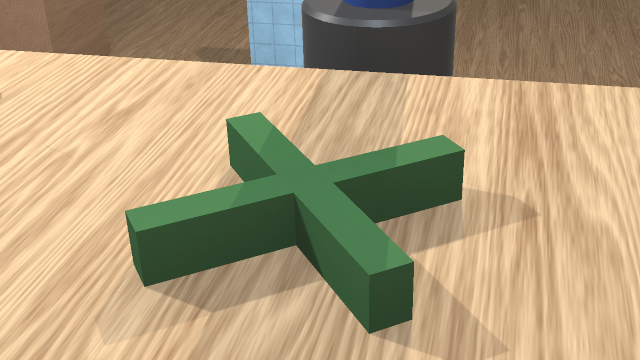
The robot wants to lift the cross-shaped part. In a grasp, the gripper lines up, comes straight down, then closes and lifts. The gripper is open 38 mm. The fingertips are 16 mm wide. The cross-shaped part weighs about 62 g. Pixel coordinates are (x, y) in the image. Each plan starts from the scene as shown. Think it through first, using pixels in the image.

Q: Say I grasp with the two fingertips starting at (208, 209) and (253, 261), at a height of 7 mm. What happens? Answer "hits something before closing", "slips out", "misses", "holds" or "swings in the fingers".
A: Way in: clear.
The fingers overlap it by 14 mm from their tips.
Width at the pads: 15 mm
Once gripped, the pads press on it head-on.
Weight: about 62 g
Center of mass: (305, 204), 29 mm horizontally from the middle of where it's gripped
The pads can hold that.
Answer: holds

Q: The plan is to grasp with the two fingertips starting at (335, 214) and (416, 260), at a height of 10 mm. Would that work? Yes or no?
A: Way in: a finger hits the cross-shaped part at (327, 179).
Answer: No

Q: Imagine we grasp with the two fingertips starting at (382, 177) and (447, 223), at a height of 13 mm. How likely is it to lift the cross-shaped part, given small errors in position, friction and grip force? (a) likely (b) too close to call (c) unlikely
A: Way in: a finger hits the cross-shaped part at (395, 146).
Answer: c

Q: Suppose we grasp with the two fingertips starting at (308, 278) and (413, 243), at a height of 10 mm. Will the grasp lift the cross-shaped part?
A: Way in: clear.
The fingers overlap it by 11 mm from their tips.
Width at the pads: 14 mm
Once gripped, the pads press on it head-on.
Weight: about 62 g
Center of mass: (305, 204), 39 mm horizontally from the middle of where it's gripped
The pads can hold that.
Answer: Yes.

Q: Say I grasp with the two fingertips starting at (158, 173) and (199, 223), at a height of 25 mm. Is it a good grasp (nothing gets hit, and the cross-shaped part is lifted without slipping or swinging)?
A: Way in: clear.
Between the pads: nothing. They close 4 mm short of it.
Answer: No.

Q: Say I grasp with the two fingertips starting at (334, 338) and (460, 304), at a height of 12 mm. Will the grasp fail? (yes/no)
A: Way in: clear.
Between the pads: nothing. They close 4 mm to the side of it.
Answer: yes
